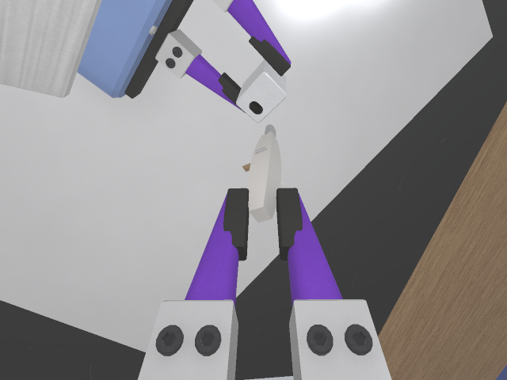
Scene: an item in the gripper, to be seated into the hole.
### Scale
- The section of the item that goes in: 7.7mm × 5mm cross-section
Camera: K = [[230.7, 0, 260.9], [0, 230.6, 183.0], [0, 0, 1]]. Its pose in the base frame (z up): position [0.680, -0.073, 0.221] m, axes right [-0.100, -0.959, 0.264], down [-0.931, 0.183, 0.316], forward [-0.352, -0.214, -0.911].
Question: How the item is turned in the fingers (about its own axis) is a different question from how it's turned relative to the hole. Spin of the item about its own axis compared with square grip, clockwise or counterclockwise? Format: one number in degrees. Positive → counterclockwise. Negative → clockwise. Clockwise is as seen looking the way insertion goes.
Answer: 28

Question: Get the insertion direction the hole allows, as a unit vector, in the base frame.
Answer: [0.35, -0.35, -0.87]

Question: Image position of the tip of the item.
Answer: [270, 129]

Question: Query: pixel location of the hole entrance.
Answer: [256, 108]

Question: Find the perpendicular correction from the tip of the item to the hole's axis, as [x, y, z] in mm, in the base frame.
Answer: [10.2, 8.6, 0.7]

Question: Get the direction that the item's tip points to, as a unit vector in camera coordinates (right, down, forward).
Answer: [0.09, -0.65, 0.75]

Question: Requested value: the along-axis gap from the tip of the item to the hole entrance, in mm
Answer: 7.0 mm

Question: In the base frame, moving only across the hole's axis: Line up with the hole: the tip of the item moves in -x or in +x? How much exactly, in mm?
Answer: +x, 10.2 mm

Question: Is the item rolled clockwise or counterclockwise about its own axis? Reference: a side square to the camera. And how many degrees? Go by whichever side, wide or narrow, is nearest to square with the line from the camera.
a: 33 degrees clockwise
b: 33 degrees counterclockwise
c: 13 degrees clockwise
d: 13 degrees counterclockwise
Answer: b

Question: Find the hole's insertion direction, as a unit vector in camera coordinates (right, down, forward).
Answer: [0.07, -0.67, 0.74]

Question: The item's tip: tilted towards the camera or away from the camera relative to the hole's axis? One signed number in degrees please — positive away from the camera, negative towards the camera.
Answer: 1

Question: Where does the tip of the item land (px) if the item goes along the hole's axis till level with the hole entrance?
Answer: [271, 124]

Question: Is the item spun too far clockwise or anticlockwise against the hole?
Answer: clockwise

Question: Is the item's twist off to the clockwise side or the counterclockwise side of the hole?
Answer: clockwise

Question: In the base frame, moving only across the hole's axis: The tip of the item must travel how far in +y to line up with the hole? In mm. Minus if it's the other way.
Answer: 8.6

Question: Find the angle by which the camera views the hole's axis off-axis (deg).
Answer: 24 degrees

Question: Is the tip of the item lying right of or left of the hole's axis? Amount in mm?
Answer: right, 10.3 mm

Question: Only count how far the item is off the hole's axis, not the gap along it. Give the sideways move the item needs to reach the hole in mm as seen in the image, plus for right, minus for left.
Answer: -10.3 mm

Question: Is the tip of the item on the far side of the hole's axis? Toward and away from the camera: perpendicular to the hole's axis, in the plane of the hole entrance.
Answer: yes

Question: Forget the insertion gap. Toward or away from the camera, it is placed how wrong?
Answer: Too far away from the camera

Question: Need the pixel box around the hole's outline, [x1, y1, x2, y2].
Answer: [249, 101, 262, 114]
